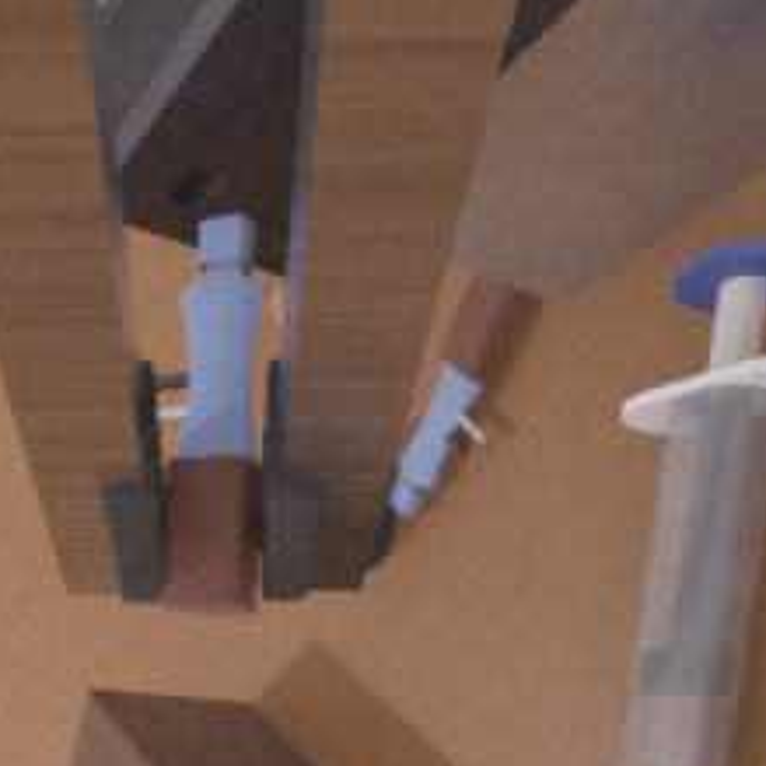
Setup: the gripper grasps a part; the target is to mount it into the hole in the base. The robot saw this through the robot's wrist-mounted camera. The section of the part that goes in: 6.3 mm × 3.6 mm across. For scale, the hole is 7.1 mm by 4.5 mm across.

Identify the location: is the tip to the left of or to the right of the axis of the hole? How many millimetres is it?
4 mm right
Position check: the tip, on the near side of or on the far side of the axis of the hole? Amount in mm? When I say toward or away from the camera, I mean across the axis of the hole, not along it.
5 mm to the near side
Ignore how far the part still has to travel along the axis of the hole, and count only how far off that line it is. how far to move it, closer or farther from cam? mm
farther, 5 mm
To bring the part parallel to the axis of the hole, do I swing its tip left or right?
Left
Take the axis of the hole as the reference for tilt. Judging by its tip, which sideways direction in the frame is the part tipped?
Right
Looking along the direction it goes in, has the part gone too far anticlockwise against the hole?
No
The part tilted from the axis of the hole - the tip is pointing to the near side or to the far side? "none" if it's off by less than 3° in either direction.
Near side
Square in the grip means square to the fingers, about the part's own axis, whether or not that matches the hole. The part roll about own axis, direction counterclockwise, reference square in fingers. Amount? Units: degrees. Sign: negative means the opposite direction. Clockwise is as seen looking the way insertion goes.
+27
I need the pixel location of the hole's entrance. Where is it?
x=194, y=189
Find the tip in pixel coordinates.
x=227, y=223
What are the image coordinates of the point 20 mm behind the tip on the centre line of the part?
x=218, y=406
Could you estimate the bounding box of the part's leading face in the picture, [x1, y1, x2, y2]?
[198, 213, 255, 233]
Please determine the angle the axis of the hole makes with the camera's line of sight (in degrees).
58
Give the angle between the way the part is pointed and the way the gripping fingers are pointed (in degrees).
107
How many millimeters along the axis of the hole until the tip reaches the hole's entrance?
7 mm
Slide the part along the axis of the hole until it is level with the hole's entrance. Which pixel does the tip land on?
x=223, y=160
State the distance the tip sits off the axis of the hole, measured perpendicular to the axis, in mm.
6
